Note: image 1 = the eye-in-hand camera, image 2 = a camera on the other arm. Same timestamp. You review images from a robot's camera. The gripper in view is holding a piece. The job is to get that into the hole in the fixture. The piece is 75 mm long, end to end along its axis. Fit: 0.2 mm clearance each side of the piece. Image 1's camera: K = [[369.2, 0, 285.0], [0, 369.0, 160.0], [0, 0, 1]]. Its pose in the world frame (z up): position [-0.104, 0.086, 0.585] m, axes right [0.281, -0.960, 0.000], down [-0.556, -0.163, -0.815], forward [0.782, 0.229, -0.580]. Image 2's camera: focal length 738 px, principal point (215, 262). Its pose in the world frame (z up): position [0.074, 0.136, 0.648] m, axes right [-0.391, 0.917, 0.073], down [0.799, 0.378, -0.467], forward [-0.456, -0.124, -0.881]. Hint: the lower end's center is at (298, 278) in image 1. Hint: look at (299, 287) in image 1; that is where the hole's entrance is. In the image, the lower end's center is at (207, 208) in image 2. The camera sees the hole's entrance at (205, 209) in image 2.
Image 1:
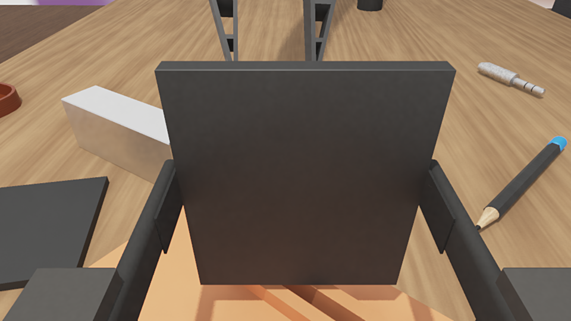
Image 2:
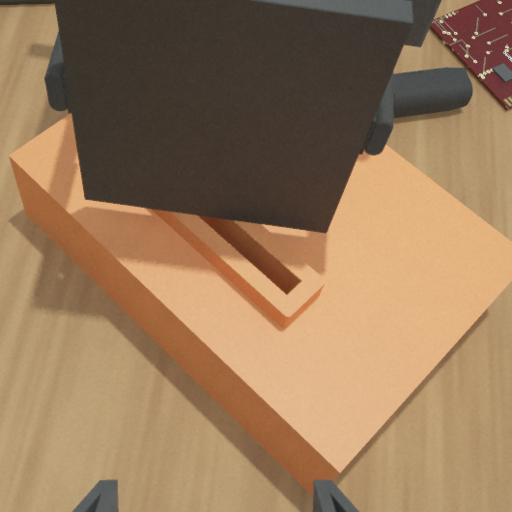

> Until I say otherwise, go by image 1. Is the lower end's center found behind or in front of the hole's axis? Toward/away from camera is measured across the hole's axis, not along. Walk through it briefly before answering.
Image 1: lower end at (298, 278), hole at (299, 287)
Image 2: lower end at (207, 208), hole at (205, 209)
Let g be the gap along the axis, d the offset away from image 1's camera, and s the offset to the right in image 1
s ≈ -0.5 mm
In image 1 it looks 2.8 mm out along the axis: 0.58 g + 0.81 d = 2.8
In image 2 it looks 0.3 mm out along the axis: 0.53 g - 0.84 d + 0.07 s = 0.3
Solving: g = 2.9 mm, d = 1.4 mm
Answer: behind

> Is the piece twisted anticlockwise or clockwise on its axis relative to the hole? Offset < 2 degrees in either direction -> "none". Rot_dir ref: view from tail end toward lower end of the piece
anticlockwise

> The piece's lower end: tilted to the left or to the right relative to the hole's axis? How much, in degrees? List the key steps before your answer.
Lower end at (298, 278)
50 mm back along its center line: (301, 157)
If it were straight, that would be at (301, 157)
The difference has a component of 0.0 px to the right
At about 3.84 px/mm, that's 0.0 / 3.84 = 0.0 mm
Its tail end leans asin(0.0 / 50) = 0° that way
Answer: 0 degrees

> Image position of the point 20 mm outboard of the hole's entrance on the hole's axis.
(300, 247)

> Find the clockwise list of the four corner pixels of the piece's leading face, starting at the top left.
(203, 271), (392, 271), (396, 285), (200, 285)

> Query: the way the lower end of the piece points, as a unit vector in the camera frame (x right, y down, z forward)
[0.00, 0.81, 0.58]

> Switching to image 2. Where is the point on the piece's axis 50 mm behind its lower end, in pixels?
(222, 81)

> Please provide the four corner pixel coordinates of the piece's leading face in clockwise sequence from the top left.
(88, 183), (327, 216), (326, 233), (84, 200)

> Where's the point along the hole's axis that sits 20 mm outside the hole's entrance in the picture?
(210, 166)

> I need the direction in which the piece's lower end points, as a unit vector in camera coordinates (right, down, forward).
[-0.07, 0.47, 0.88]

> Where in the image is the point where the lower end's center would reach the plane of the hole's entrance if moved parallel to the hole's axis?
(206, 213)

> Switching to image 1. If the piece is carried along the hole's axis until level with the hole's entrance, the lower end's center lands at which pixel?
(297, 283)

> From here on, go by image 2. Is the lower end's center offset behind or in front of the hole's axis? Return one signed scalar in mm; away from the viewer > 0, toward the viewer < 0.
-1.4

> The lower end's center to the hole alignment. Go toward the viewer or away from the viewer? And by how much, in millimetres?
away, 1.4 mm
